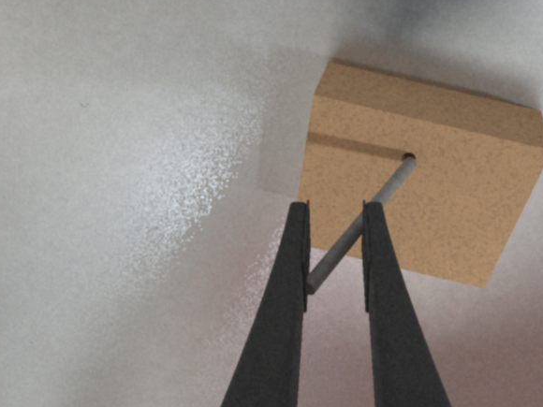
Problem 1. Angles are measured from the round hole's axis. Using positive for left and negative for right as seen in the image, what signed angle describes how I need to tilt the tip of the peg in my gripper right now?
20°
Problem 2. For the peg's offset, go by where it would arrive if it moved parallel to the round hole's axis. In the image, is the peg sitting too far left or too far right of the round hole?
Right
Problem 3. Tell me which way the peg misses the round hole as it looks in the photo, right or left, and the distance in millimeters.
Right, 0.8 millimeters
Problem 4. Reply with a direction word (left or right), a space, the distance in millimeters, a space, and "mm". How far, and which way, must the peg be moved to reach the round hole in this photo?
left 0.8 mm
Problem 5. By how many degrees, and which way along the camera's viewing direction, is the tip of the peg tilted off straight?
3° toward the camera
